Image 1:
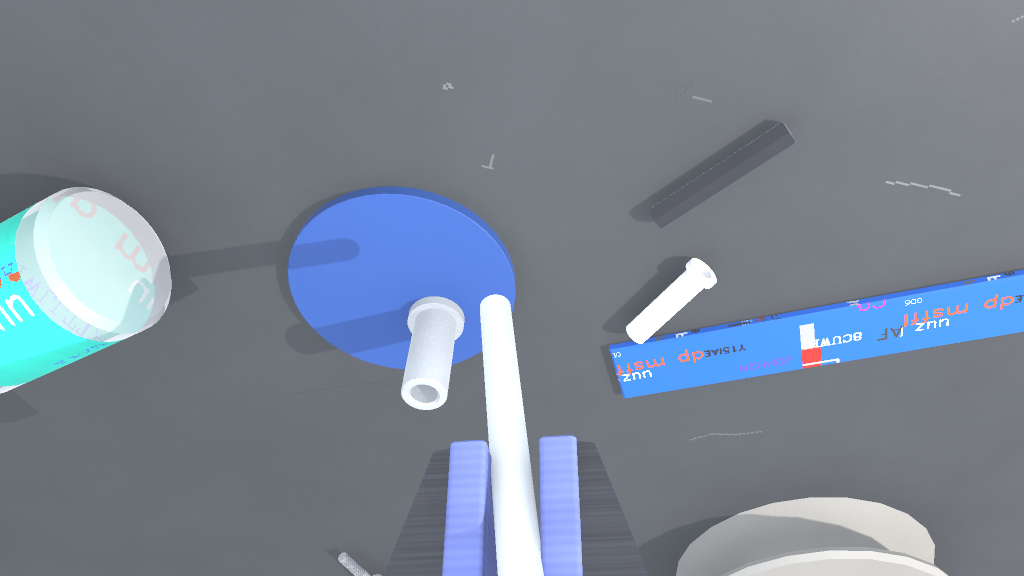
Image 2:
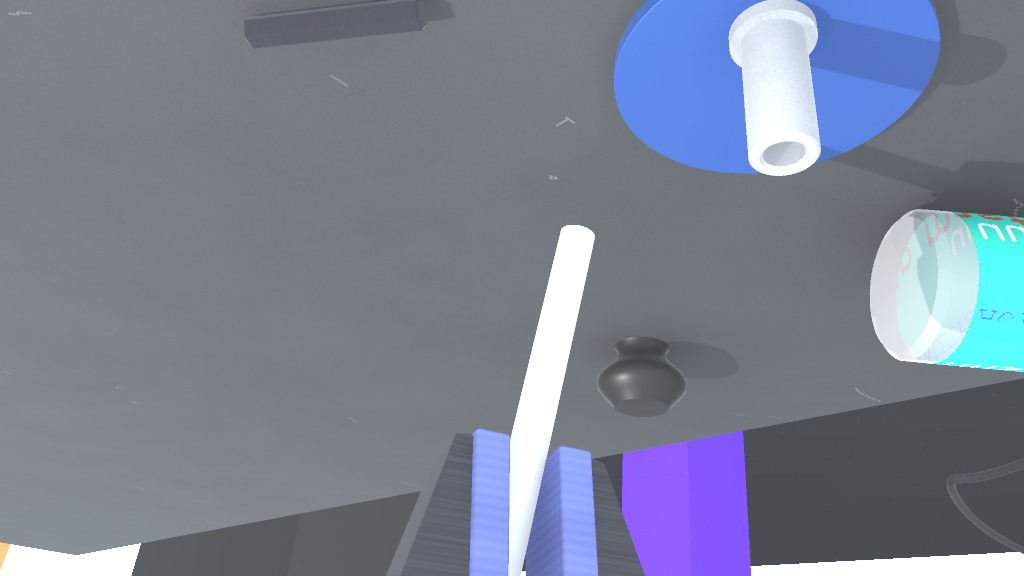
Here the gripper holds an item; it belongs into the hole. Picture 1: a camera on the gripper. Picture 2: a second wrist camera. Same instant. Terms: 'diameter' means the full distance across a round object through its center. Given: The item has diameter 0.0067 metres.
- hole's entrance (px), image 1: (423, 395)
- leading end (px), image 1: (495, 307)
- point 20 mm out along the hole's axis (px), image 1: (413, 459)
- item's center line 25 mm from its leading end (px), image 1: (502, 382)
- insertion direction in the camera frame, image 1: [0.03, -0.64, 0.77]
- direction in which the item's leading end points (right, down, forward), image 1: [-0.07, -0.55, 0.83]
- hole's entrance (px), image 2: (784, 156)
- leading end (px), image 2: (577, 234)
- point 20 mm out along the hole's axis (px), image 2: (794, 257)
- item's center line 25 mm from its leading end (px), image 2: (550, 351)
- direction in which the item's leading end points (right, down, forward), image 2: [0.23, -0.88, 0.42]
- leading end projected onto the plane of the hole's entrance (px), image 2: (579, 211)
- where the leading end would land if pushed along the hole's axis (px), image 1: (496, 291)
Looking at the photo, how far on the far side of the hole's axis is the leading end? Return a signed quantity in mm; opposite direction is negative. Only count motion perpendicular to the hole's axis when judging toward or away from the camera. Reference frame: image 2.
14.2
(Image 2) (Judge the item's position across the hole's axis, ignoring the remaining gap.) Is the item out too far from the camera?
Yes
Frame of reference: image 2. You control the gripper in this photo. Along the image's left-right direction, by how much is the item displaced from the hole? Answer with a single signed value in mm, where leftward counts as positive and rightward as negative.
+36.9 mm
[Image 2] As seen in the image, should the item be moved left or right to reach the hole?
Right
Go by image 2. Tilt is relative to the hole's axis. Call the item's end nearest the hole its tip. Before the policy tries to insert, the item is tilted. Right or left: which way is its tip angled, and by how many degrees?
Right, 9 degrees
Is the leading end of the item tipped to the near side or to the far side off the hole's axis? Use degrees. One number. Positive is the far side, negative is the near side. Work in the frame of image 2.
-1
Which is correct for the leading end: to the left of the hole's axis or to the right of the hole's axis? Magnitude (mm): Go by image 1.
right, 13.9 mm
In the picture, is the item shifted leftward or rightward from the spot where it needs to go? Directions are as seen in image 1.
It's shifted rightward.
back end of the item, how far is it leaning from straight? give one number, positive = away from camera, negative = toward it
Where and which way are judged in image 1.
-7°
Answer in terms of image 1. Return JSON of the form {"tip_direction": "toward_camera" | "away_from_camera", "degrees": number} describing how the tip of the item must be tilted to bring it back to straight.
{"tip_direction": "toward_camera", "degrees": 7}
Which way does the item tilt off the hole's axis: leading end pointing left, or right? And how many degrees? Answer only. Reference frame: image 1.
left, 5°
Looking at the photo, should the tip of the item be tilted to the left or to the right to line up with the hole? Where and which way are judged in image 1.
To the right.
